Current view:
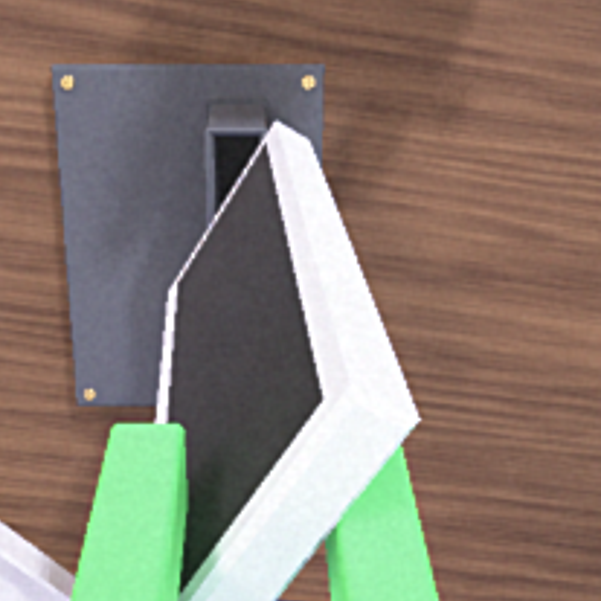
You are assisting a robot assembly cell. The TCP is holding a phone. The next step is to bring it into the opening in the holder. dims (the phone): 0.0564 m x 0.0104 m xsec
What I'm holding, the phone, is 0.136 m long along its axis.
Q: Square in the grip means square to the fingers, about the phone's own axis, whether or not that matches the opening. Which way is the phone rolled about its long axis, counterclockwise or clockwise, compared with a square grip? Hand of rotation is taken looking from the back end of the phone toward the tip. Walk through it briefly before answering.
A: Across its tip, its midline runs from (224, 210) to (248, 224)
Square in the fingers, that would run from (222, 217) to (250, 217)
So it's rolled about 31° clockwise
Answer: clockwise
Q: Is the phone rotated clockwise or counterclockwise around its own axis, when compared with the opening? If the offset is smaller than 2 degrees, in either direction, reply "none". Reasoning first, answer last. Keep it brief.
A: Across its tip, its midline runs from (224, 210) to (248, 224)
Matched to the opening, that would run from (222, 217) to (250, 217)
So it's rolled about 31° clockwise
Answer: clockwise
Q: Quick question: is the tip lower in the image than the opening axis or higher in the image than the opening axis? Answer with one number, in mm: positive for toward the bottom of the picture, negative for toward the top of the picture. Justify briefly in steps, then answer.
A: Tip at (236, 217), opening at (237, 237)
Gap along the axis ≈ 16.5 mm
Pushed straight in, it lands at (237, 202)
Its miss has a component of 34.8 px toward the top of the picture
Scale that way ≈ 3.33 px/mm
Offset = 34.8 / 3.33 = 10.5 mm
Answer: -10.5
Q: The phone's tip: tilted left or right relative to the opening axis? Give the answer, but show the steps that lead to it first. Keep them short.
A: Tip at (236, 217)
50 mm back along its center line: (242, 294)
If it were straight, that would be at (233, 275)
The difference has a component of 9.3 px right
At about 4.57 px/mm, that's 9.3 / 4.57 = 2.0 mm
Its back end leans asin(2.0 / 50) = 2° that way, so its tip points left
Answer: left
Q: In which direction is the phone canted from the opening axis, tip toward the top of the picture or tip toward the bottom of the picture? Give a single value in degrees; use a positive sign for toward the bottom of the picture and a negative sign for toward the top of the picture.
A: -5
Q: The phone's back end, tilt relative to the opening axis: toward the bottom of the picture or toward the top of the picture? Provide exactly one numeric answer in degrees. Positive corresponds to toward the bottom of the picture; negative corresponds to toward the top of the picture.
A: 5
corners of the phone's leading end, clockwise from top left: (276, 126), (301, 141), (199, 301), (175, 288)
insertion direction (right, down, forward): [-0.01, -0.34, 0.94]
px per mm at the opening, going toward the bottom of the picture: 3.3
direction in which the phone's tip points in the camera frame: [-0.05, -0.42, 0.91]
